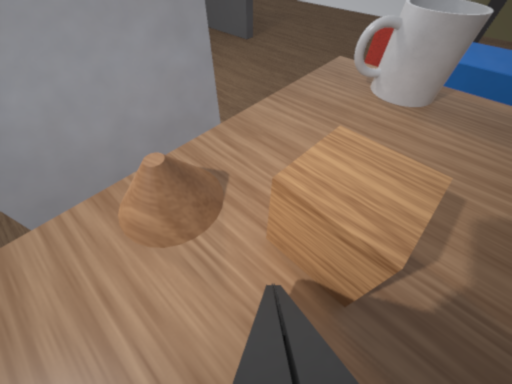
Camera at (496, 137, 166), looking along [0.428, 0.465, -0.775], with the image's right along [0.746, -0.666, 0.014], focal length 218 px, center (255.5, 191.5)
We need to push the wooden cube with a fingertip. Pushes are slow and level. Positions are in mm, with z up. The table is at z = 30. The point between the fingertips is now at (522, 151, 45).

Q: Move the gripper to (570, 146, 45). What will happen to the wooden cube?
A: It slides, and turns counterclockwise by about 10° (seen from above).

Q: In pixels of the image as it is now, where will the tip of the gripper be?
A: (336, 247)

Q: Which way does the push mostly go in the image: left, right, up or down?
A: right

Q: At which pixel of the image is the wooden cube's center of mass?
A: (342, 213)

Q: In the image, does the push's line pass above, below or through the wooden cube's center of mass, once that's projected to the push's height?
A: Below it

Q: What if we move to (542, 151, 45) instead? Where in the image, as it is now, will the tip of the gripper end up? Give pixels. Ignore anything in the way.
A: (298, 273)

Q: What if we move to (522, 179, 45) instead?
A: (237, 259)

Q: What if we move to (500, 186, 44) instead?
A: (198, 276)

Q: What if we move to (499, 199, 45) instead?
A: (184, 259)

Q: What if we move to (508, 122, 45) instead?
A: (297, 377)
